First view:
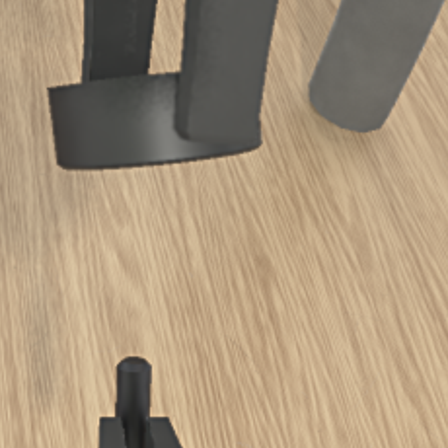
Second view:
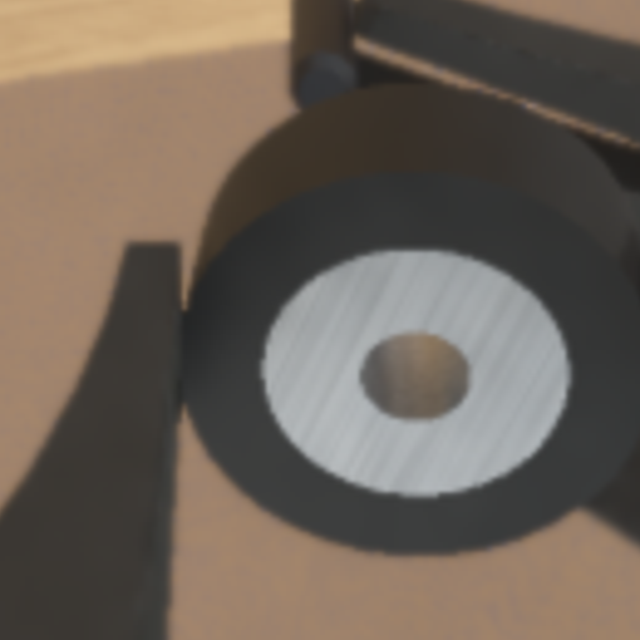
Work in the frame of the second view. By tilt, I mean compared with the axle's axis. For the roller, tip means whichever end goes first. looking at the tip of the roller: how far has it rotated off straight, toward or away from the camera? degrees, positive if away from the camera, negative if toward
-6°

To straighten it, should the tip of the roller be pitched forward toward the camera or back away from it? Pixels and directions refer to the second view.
The tip should be pitched back away from the camera.

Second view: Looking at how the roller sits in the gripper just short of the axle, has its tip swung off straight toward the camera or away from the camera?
Its tip has swung 6° toward the camera.

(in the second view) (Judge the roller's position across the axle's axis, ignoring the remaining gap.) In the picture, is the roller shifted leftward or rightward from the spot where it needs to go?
It's shifted rightward.

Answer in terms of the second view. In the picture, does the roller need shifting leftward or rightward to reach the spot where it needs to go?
It needs shifting leftward.

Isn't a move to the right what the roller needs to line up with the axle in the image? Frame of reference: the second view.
No

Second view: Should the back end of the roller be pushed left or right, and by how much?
Right, 4°
